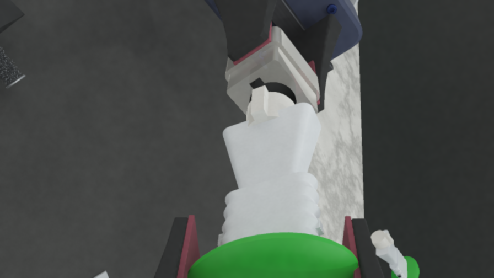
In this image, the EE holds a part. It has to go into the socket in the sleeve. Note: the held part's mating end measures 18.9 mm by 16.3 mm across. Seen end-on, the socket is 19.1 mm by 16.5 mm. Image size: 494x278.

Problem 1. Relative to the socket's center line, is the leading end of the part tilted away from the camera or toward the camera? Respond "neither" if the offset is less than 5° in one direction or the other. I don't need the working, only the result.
neither
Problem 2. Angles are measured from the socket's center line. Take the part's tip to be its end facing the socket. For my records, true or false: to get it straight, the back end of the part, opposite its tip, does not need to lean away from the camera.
True
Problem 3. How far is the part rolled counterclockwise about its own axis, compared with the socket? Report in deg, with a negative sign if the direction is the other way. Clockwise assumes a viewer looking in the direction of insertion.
-13
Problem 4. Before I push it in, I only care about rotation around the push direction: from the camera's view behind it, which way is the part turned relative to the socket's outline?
Clockwise
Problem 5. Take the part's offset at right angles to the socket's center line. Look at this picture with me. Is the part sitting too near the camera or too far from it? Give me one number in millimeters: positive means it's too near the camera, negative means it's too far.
+3 mm
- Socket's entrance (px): [272, 102]
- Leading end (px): [271, 111]
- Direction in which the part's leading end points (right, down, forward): [0.04, -0.63, 0.78]
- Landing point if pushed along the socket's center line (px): [271, 94]
